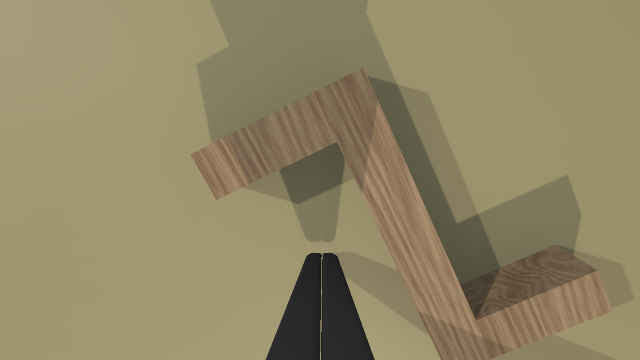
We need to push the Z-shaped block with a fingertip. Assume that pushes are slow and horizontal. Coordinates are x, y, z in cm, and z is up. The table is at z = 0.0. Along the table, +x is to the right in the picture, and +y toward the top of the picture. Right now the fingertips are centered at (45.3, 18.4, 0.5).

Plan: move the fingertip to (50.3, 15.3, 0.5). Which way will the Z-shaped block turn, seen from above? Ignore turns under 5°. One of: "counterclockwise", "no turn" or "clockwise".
counterclockwise
